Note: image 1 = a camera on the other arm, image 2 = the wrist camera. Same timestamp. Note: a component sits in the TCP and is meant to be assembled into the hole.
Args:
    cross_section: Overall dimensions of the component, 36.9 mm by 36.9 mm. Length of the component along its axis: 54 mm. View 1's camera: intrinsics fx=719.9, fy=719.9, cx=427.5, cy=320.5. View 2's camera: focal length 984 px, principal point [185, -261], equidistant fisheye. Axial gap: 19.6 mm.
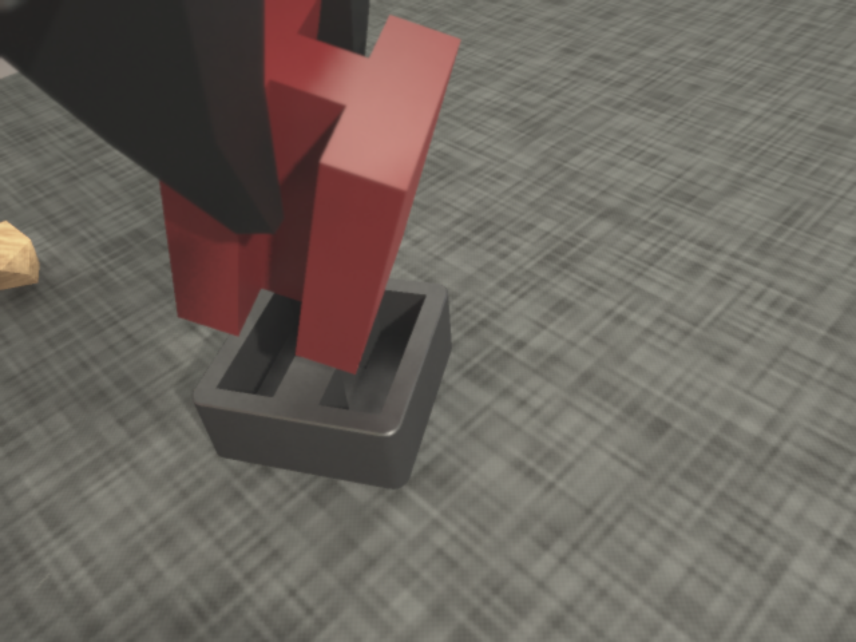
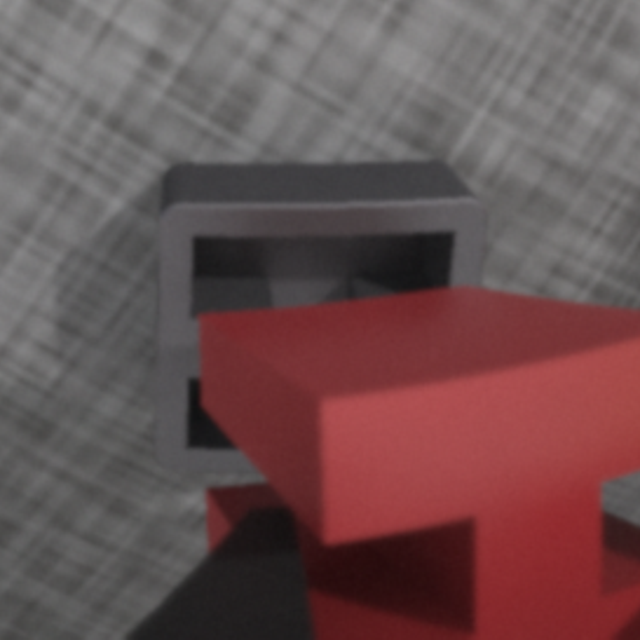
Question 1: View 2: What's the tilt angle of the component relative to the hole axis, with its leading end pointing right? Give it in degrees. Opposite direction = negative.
-14

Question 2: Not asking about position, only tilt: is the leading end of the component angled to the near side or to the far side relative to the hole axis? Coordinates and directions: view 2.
far side

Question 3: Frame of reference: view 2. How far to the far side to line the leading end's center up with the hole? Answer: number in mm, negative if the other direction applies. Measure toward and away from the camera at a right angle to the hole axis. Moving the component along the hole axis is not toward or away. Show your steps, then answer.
View 2: leading end at [342, 431], hole at [318, 348]
View 1: leading end at [297, 276], hole at [326, 339]
Let g be the gap along the axis, d the offset away from view 2's camera, and s the offset to the right in view 2
s ≈ 0.3 mm
In view 2 it looks 12.3 mm out along the axis: 0.5 g + 0.87 d = 12.3
In view 1 it looks 14.5 mm out along the axis: 0.73 g + 0.17 d - 0.67 s = 14.5
Solving: g = 19.4 mm, d = 3.0 mm
Final answer: -3.0

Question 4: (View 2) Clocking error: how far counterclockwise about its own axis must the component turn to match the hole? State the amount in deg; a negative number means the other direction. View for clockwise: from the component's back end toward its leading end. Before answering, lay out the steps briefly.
Across its leading end, its midline runs from [337, 302] to [346, 551]
Matched to the hole, that would run from [342, 301] to [341, 552]
So it's rolled about 2° counterclockwise
Final answer: -2
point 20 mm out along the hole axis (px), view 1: [310, 272]
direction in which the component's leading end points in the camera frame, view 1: [-0.21, 0.53, 0.82]
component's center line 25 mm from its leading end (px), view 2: [412, 479]
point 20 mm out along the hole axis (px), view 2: [336, 417]
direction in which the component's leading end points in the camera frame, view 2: [-0.16, 0.43, 0.89]
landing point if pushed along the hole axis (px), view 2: [324, 362]
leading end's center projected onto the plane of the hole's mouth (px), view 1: [314, 340]

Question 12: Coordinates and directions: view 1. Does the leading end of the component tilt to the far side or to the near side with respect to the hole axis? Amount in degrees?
far side, 18°

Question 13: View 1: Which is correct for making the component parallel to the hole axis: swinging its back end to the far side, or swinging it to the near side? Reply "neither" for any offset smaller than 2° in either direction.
far side
